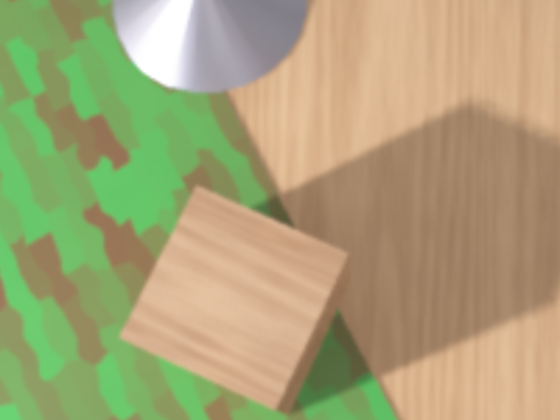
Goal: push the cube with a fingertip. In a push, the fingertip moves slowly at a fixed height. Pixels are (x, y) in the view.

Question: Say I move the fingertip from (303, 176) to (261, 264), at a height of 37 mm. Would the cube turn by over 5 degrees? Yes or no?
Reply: No
